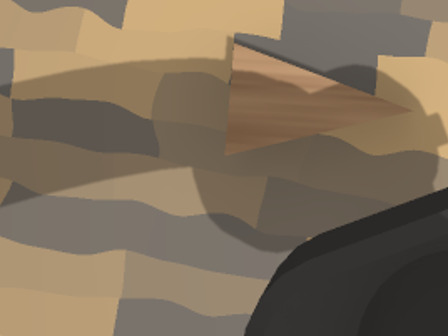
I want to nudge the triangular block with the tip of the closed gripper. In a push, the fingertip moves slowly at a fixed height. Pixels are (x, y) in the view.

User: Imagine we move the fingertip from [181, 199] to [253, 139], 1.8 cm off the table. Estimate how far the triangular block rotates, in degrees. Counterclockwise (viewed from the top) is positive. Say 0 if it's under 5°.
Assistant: 0
